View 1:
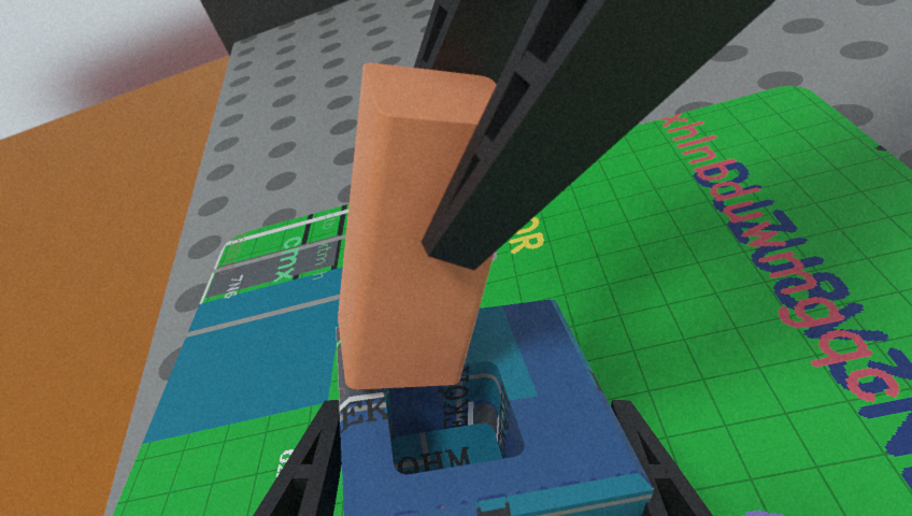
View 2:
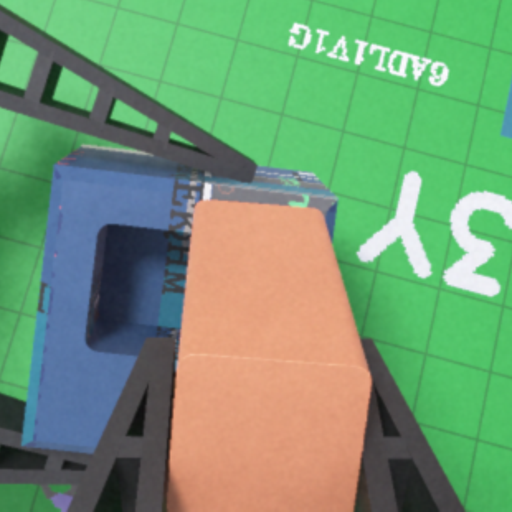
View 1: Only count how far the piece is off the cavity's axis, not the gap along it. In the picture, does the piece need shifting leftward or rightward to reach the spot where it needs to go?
It needs shifting rightward.

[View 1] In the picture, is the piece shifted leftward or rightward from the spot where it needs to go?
It's shifted leftward.

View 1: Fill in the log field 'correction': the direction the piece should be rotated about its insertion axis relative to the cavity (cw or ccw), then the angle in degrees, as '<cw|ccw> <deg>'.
cw 2.4

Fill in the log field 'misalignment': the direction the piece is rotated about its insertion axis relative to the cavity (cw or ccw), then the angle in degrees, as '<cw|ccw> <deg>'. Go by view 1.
ccw 2.4

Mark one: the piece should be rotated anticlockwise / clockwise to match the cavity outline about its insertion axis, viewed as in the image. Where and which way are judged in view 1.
clockwise

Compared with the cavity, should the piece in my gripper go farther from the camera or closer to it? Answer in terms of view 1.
It should go closer to the camera.

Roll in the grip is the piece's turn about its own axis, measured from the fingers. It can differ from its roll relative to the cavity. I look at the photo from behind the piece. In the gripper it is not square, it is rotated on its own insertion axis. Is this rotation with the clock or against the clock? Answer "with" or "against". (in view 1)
with

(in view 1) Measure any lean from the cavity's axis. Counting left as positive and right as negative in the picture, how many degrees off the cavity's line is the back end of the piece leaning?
-10.6°
